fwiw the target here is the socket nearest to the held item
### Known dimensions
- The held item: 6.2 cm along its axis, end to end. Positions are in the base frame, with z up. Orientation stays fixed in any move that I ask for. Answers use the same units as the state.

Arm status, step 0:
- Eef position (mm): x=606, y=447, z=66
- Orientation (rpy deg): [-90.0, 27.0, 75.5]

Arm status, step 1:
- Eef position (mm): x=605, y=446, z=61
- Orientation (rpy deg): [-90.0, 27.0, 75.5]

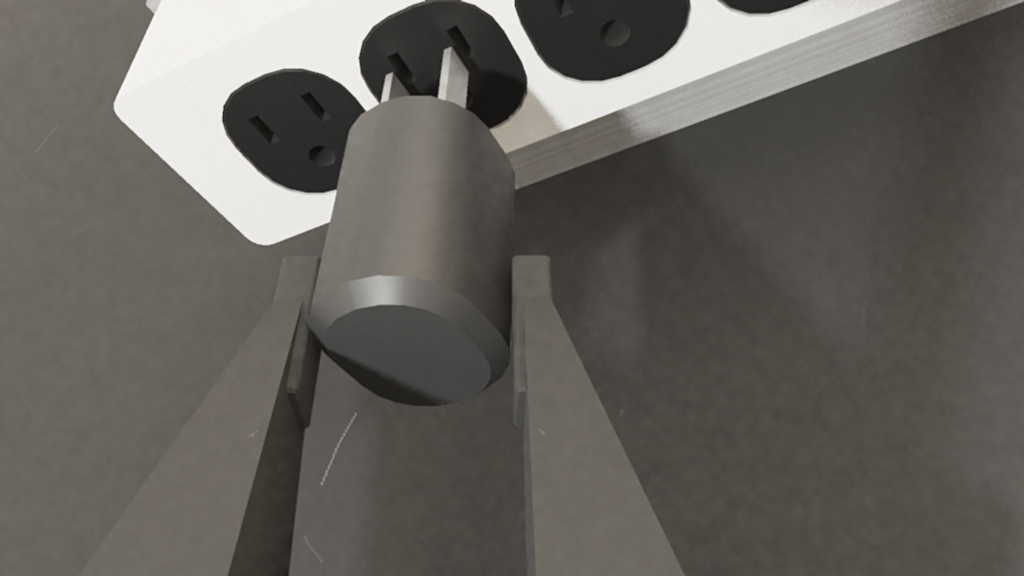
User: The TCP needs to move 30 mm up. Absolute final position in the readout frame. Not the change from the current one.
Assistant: x=605, y=446, z=91
